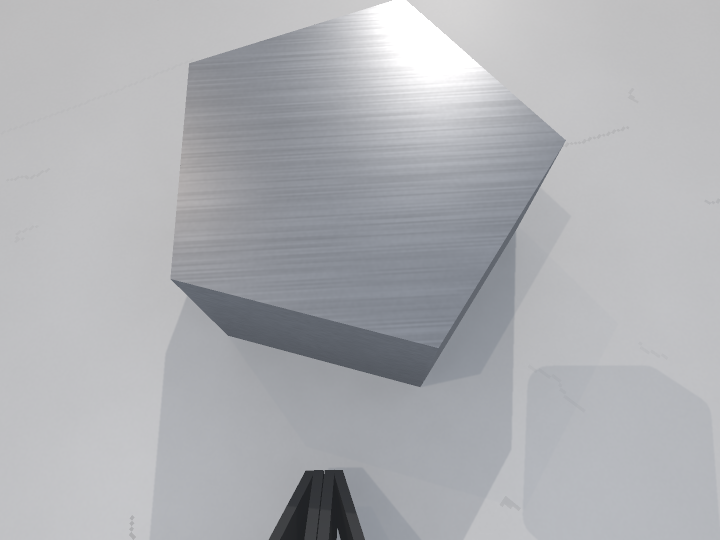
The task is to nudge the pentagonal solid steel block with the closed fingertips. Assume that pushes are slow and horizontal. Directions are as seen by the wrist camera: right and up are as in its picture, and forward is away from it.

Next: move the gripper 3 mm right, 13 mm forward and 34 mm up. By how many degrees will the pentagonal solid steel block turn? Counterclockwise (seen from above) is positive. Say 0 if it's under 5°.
0
